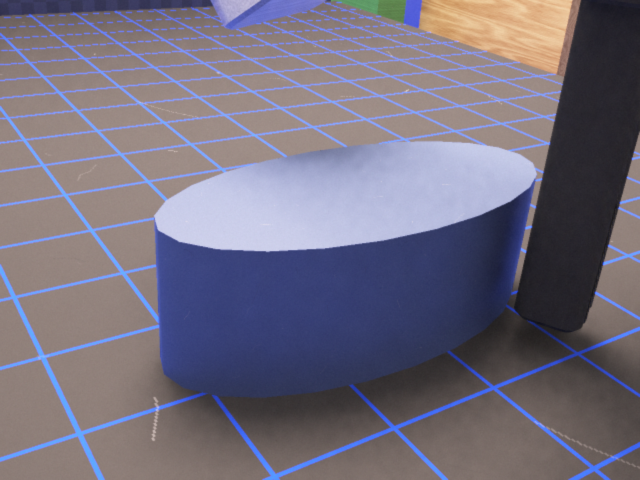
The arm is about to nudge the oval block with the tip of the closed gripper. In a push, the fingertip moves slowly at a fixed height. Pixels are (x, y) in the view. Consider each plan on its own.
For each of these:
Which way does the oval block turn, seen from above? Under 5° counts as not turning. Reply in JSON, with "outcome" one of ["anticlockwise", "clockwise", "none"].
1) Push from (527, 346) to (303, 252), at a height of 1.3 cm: {"outcome": "anticlockwise"}
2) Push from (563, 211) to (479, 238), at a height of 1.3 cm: {"outcome": "none"}
